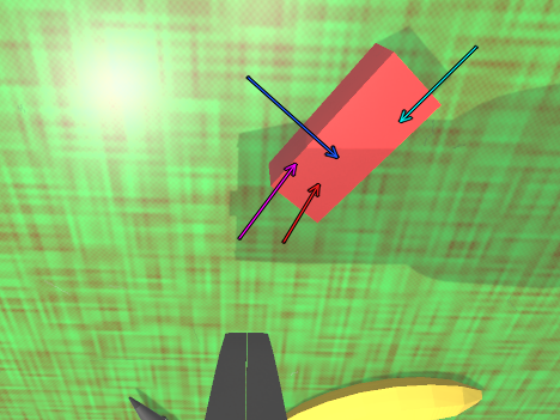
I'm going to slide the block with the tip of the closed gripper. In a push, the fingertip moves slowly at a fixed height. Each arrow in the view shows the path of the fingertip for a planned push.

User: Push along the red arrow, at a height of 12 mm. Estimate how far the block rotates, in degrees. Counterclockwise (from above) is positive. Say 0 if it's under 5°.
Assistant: 0
